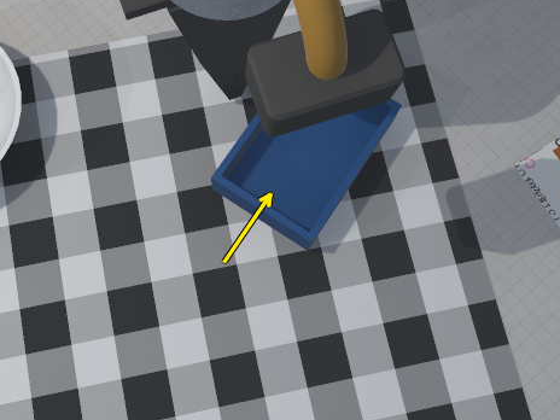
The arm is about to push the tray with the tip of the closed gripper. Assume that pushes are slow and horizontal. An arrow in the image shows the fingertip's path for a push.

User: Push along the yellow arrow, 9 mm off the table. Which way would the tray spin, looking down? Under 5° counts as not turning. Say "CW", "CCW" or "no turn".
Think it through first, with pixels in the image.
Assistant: The push goes from [224, 261] to [270, 194].
In the image, it goes mostly up.
The center of mass is at [305, 149].
The push's line passes through the center of mass.
Pushing up, through the center of mass, slides it with almost no turn.
Answer: no turn
